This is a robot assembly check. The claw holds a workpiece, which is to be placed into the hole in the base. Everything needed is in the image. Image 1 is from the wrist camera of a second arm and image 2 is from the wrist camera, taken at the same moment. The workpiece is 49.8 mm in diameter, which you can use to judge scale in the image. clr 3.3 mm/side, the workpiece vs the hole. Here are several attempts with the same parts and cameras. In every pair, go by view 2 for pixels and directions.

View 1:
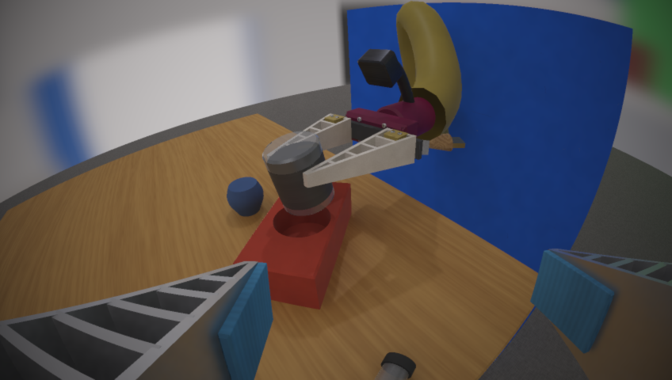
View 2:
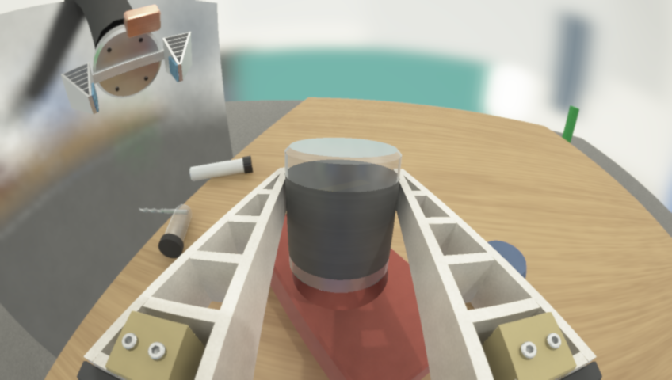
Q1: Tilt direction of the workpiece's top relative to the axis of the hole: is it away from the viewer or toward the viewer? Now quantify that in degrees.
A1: Away, 11.8 degrees

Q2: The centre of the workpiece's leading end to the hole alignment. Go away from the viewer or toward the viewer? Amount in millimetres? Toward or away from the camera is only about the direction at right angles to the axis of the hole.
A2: Away, 10.8 mm

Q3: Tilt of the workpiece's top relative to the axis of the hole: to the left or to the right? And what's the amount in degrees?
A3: Right, 1.1 degrees

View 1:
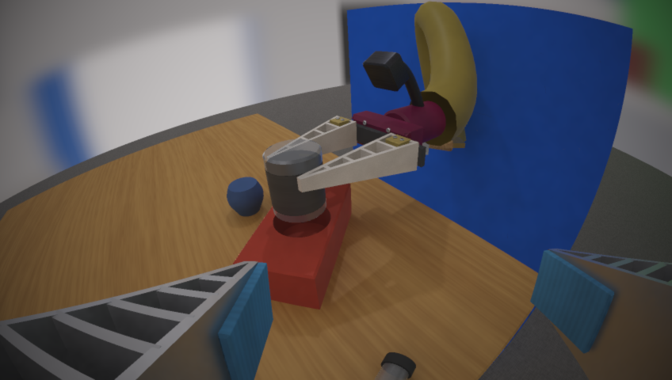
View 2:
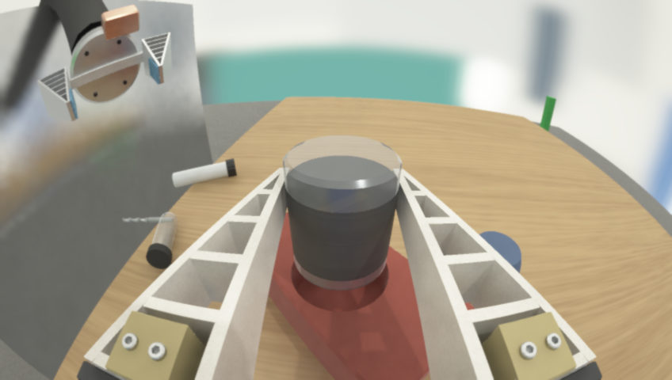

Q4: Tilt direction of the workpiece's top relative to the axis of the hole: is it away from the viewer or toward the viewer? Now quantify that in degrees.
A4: 0.0 degrees

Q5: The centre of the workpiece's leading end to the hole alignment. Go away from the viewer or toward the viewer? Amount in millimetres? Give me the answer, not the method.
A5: 0.0 mm

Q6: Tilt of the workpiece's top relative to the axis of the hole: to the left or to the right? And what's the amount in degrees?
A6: 0.0 degrees

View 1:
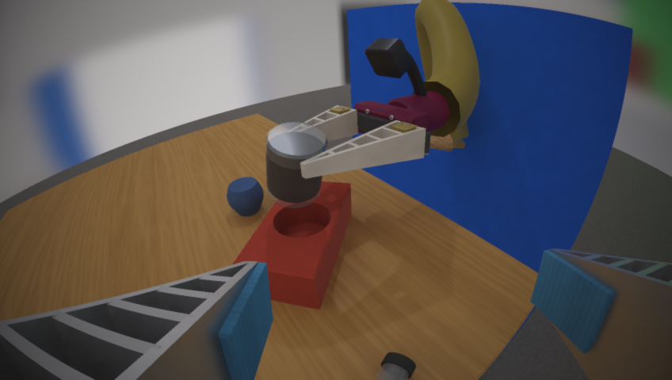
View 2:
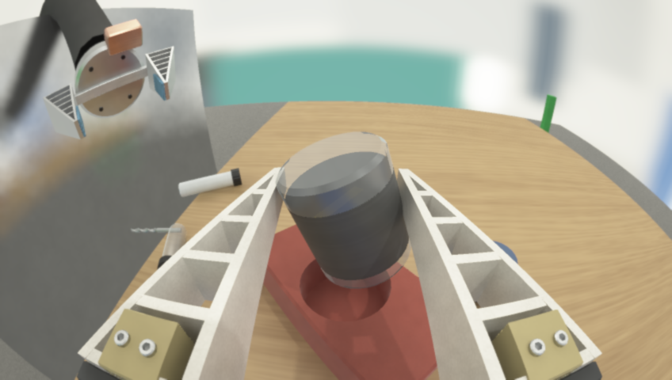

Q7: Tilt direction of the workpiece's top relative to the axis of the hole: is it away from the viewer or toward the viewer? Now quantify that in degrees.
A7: Toward, 2.0 degrees

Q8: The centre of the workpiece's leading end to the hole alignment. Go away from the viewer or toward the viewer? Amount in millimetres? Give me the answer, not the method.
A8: Away, 0.5 mm

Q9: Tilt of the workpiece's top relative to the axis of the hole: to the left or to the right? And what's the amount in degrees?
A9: Left, 18.4 degrees

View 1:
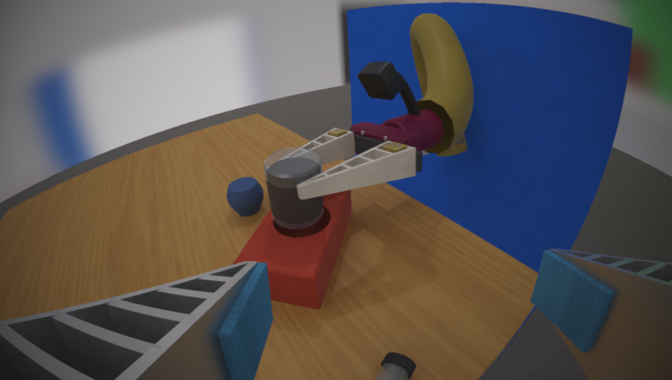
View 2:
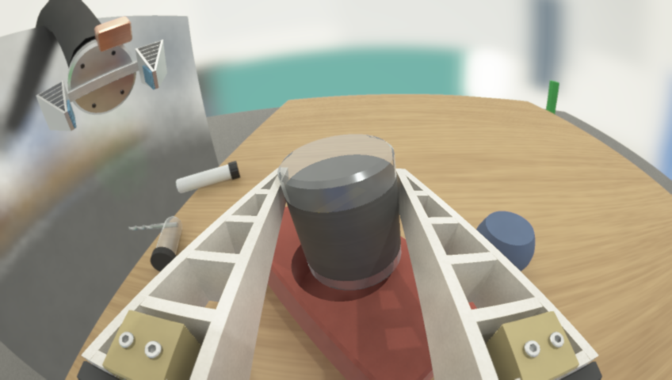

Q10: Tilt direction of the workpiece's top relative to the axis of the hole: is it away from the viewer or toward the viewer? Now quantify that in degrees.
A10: Away, 0.8 degrees

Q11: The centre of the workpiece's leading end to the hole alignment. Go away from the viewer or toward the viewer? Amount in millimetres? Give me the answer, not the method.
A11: Away, 0.4 mm

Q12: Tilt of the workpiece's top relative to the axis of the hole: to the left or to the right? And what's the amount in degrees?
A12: Left, 6.2 degrees
